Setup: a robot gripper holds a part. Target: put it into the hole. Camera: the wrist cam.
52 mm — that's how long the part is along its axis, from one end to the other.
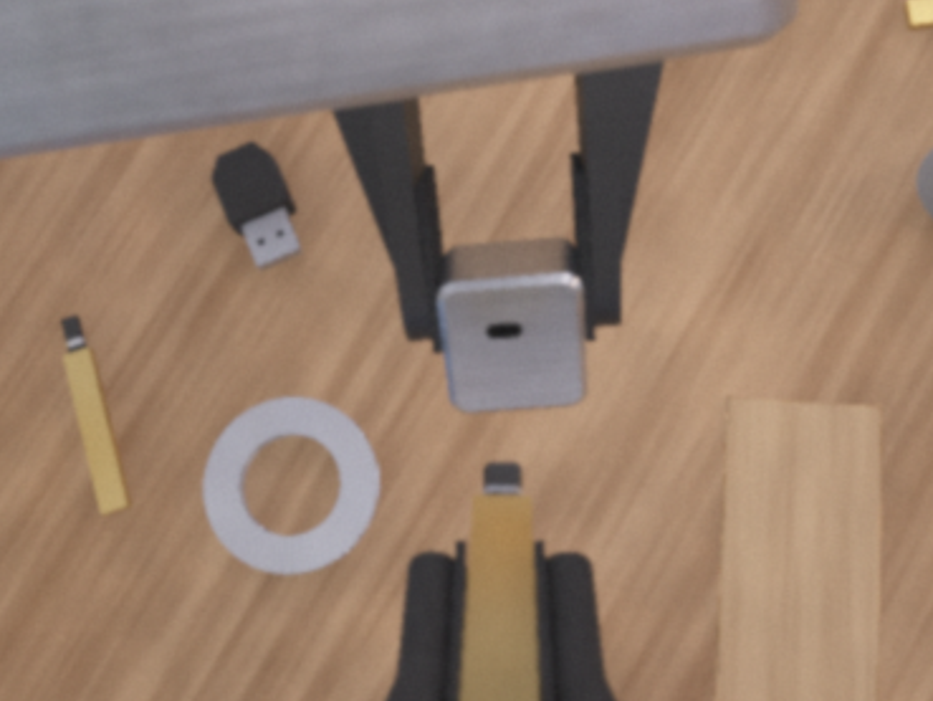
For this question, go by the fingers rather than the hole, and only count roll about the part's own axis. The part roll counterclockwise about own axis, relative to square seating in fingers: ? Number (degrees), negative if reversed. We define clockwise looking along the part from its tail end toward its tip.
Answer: 0
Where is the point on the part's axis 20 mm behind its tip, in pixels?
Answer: (501, 553)
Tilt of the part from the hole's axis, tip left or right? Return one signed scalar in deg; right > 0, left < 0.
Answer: 0
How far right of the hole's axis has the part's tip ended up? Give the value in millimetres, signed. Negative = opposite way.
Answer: -0.2
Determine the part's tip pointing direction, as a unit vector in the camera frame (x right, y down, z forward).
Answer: [0.02, -0.40, 0.92]
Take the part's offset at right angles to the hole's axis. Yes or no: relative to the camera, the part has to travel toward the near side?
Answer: Yes
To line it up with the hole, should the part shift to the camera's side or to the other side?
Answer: the camera's side
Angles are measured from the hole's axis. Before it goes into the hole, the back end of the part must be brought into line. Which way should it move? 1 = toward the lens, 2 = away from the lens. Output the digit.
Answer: 2
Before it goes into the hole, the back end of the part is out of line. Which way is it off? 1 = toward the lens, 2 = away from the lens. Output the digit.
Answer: 1
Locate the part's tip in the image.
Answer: (502, 468)
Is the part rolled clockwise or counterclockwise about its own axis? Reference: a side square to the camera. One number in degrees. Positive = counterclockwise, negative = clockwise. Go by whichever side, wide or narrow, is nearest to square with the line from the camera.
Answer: 1
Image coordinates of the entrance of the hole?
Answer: (504, 330)
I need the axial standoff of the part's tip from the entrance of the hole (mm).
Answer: 20.9
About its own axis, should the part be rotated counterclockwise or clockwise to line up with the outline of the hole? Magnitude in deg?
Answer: 5° counterclockwise
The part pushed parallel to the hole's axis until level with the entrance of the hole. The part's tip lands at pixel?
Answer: (502, 392)
